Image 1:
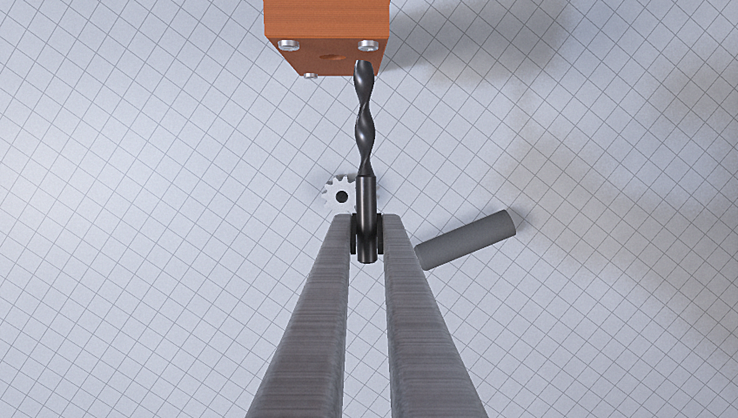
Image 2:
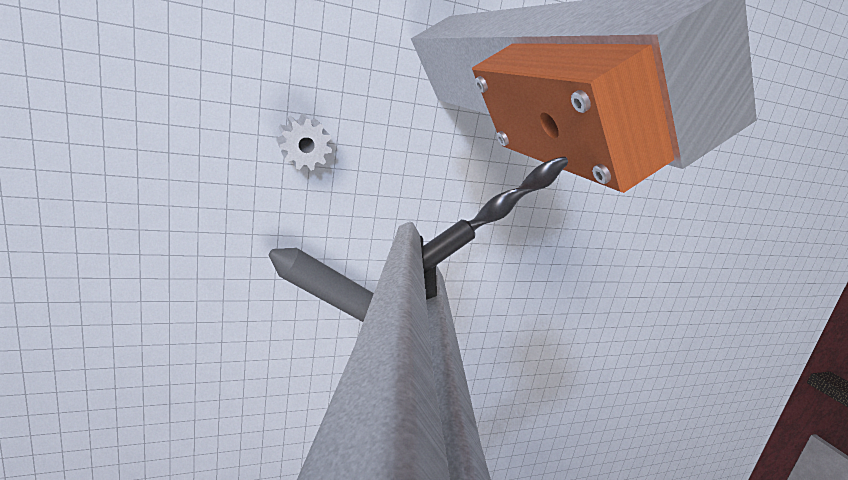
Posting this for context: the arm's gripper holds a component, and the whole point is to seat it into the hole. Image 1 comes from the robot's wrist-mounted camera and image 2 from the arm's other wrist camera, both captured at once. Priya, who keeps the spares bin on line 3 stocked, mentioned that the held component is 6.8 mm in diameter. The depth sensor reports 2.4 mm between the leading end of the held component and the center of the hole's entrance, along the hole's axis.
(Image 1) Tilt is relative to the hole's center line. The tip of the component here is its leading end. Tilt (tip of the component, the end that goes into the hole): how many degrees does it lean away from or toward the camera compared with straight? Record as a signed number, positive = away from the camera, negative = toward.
3°

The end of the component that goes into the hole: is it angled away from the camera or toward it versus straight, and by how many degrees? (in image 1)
Away from the camera, 3°

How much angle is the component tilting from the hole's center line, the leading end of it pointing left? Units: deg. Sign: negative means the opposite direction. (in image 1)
1

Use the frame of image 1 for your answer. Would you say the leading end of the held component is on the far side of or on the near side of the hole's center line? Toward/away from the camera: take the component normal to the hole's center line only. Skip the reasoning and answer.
near side

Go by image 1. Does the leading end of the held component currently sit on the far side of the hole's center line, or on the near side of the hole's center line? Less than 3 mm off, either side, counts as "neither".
near side
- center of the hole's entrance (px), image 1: [332, 57]
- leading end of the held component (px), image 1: [363, 61]
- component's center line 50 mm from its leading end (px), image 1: [366, 219]
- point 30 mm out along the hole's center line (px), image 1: [333, 150]
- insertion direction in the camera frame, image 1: [0.00, -0.99, -0.17]
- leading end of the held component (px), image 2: [563, 162]
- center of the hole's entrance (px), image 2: [549, 125]
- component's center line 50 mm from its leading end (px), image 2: [428, 256]
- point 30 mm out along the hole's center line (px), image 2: [466, 177]
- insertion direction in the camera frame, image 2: [0.84, -0.53, 0.10]
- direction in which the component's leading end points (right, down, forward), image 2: [0.81, -0.56, 0.14]
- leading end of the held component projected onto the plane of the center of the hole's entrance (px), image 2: [569, 158]
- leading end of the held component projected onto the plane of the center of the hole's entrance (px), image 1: [363, 53]
